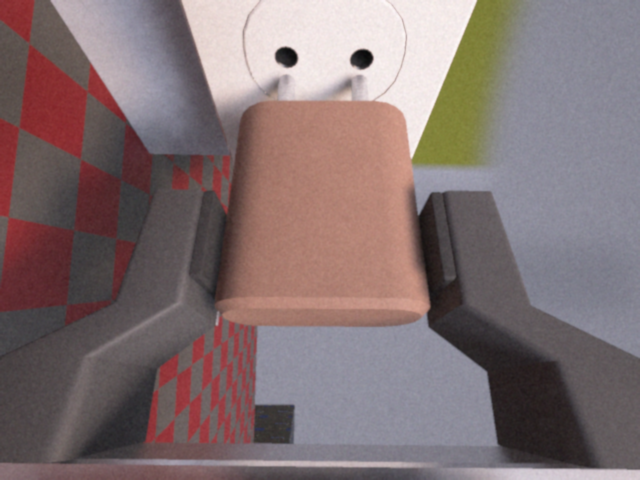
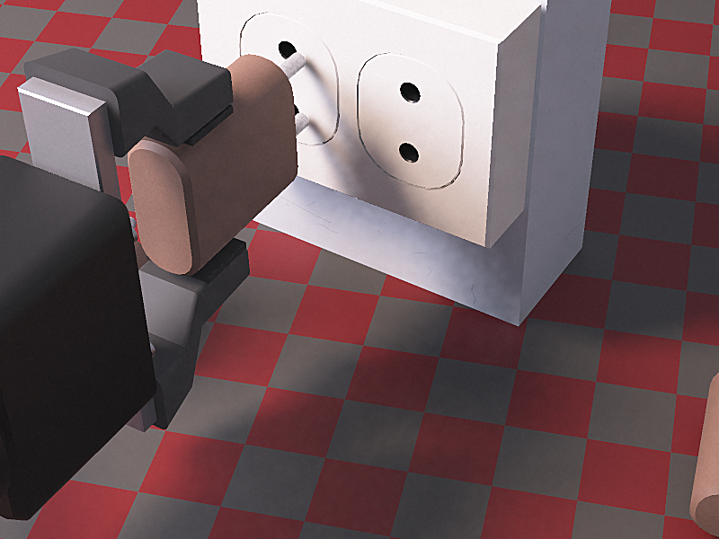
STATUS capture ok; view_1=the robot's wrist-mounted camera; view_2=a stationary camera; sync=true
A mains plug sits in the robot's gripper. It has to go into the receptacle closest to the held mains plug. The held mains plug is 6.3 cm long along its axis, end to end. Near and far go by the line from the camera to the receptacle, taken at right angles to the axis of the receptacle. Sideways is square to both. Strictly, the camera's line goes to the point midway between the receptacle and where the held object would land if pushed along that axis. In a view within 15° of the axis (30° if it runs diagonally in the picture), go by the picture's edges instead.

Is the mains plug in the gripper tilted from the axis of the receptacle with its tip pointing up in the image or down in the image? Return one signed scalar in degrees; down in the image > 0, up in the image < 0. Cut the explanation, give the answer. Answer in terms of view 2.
-1
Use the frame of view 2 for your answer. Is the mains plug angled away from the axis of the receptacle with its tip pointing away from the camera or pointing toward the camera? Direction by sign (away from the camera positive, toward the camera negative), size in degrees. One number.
1
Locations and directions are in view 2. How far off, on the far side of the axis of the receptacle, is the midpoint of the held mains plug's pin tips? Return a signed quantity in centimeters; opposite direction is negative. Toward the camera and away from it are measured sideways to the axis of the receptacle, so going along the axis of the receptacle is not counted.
-0.33
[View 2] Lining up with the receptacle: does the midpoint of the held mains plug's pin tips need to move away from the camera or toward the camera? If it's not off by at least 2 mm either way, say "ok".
away
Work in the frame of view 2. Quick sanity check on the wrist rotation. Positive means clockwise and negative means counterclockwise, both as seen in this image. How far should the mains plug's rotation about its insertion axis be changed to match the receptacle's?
2°
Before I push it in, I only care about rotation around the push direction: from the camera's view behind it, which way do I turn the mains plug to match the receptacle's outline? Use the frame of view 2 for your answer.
Clockwise
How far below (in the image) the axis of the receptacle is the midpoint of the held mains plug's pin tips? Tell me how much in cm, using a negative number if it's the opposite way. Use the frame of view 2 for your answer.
0.39
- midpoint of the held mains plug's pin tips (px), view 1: (323, 80)
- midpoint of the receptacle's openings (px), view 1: (324, 58)
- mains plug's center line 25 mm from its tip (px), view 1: (322, 156)
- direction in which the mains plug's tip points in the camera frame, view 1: [0.01, -0.91, 0.42]
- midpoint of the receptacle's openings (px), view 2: (289, 81)
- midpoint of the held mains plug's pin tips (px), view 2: (301, 89)
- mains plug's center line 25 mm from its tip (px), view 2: (249, 135)
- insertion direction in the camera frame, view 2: [0.53, -0.55, 0.64]
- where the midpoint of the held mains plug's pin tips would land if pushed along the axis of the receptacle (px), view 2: (304, 86)
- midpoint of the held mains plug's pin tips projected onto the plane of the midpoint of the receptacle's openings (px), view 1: (323, 76)
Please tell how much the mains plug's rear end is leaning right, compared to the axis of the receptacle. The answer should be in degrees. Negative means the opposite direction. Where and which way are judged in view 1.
0
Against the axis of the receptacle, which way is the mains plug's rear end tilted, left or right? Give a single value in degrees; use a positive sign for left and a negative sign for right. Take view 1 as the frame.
0
